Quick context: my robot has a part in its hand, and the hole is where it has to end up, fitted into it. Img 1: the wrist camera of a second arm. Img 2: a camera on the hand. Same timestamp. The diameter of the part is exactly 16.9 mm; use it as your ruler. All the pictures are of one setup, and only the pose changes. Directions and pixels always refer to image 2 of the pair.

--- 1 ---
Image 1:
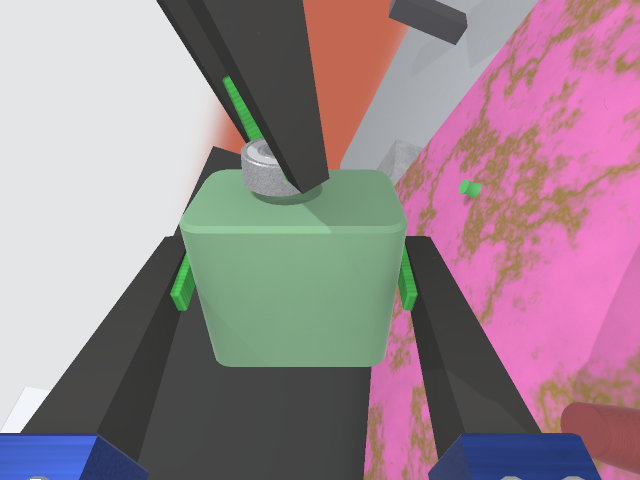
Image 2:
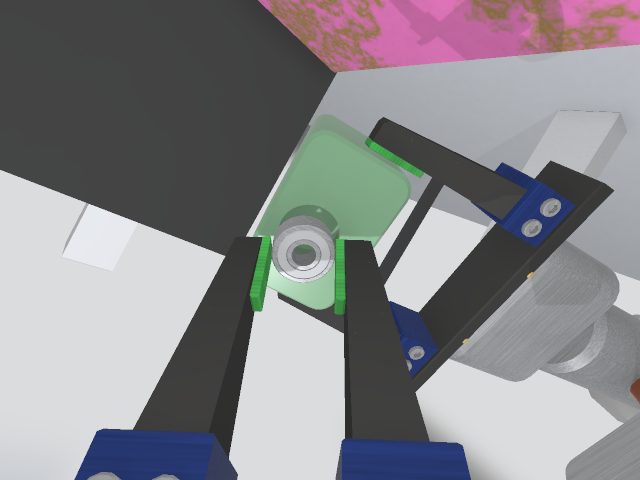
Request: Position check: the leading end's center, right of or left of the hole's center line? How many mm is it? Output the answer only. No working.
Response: Left, 1.2 mm
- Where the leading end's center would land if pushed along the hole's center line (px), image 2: (303,240)

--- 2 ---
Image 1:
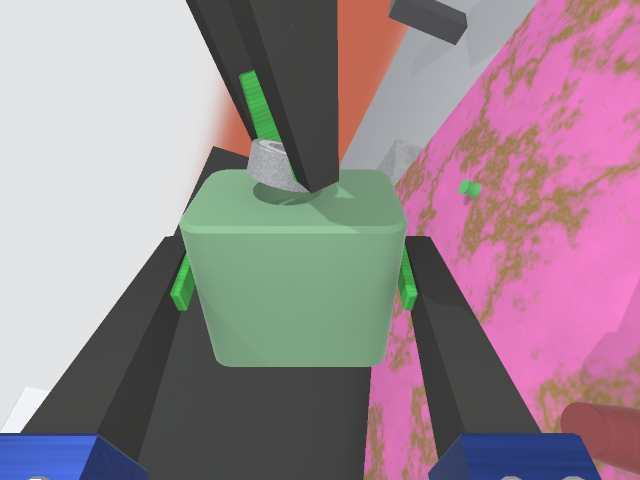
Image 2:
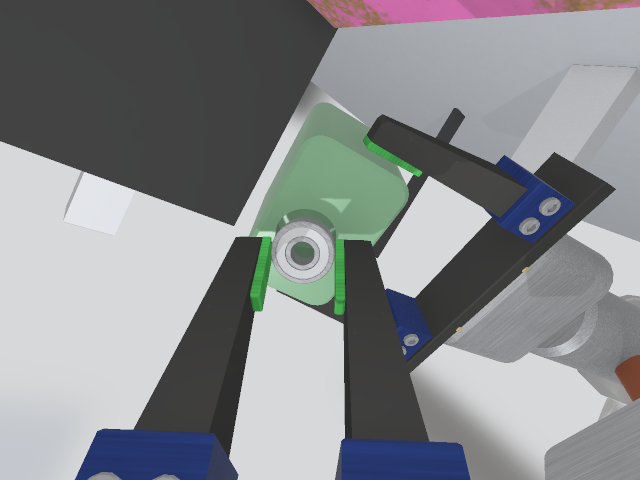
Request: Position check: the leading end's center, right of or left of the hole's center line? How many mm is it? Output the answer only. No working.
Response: Right, 0.2 mm
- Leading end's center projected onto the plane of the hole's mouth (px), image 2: (305,241)

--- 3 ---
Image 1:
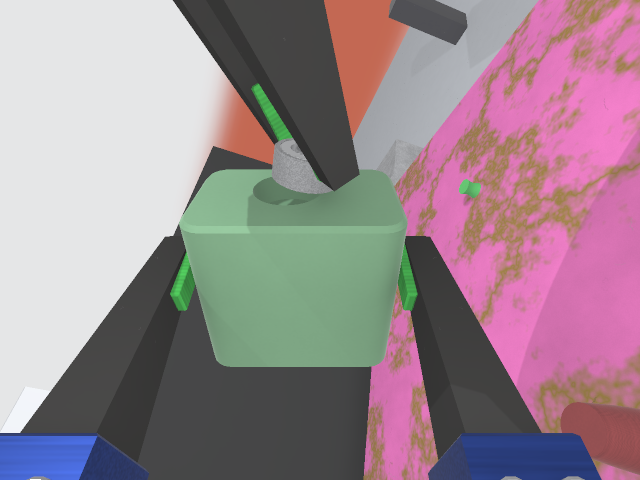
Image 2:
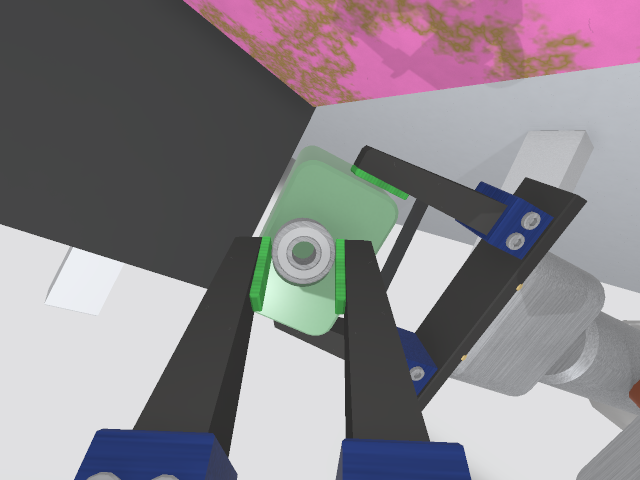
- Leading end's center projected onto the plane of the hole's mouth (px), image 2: (302,244)

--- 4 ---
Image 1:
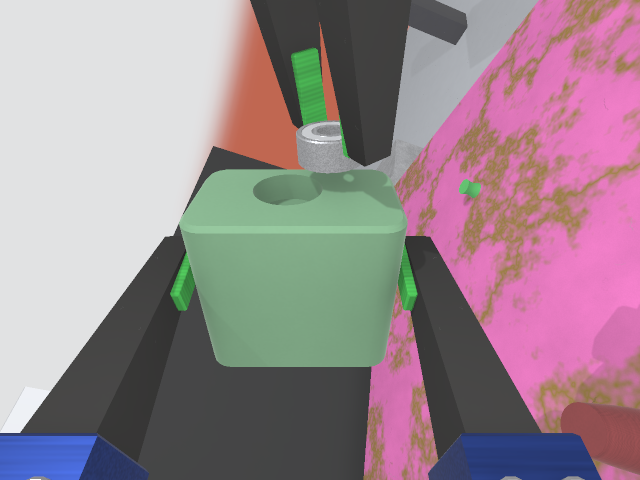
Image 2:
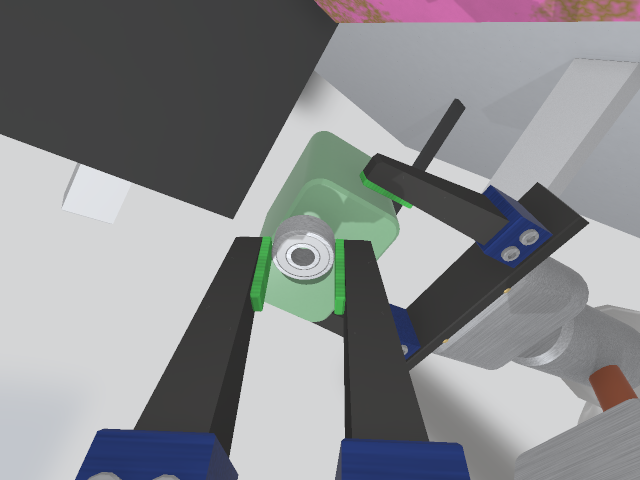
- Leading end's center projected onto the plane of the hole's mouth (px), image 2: (306,230)
